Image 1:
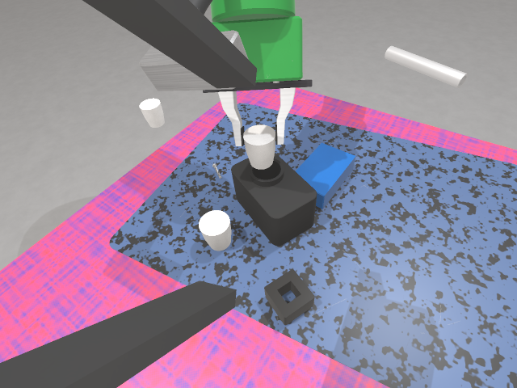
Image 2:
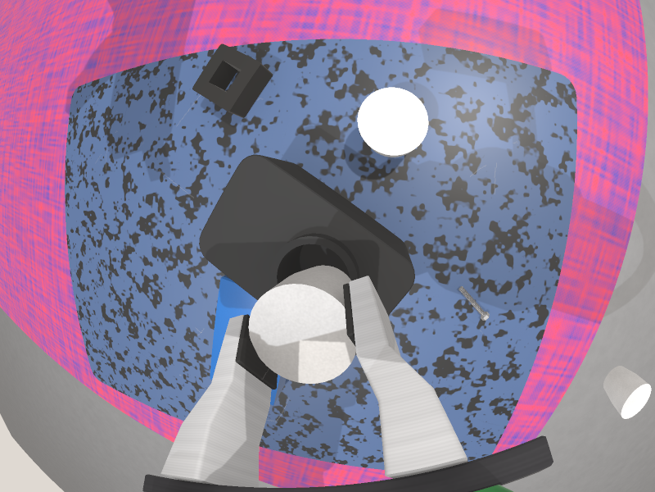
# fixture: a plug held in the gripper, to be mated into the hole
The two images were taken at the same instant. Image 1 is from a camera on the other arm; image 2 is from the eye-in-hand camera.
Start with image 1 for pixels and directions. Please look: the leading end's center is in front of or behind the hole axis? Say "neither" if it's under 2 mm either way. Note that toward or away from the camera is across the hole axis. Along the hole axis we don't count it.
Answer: Behind

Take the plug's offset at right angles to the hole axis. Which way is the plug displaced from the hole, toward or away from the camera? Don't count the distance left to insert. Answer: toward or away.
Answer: away

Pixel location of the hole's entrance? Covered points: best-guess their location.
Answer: [266, 169]

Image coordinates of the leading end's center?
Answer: [261, 161]

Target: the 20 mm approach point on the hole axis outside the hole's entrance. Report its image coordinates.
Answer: [265, 154]

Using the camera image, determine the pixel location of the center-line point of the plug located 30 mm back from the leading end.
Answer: [259, 137]

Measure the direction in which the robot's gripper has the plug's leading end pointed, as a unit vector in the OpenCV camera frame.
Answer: [0.07, 0.65, 0.75]

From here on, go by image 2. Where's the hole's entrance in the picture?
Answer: [312, 281]

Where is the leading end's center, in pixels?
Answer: [325, 295]

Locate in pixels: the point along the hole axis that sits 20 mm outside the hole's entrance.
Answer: [298, 299]

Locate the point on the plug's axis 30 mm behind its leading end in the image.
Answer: [304, 331]

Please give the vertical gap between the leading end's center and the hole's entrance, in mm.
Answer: 6.2 mm

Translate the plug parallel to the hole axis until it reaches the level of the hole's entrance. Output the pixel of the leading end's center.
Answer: [328, 290]

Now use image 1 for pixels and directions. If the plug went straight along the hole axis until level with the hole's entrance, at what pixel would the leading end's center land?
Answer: [262, 165]

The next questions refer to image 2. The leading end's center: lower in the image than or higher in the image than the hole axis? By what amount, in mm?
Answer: Lower, 3.3 mm

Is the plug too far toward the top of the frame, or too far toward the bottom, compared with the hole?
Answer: Too far toward the bottom
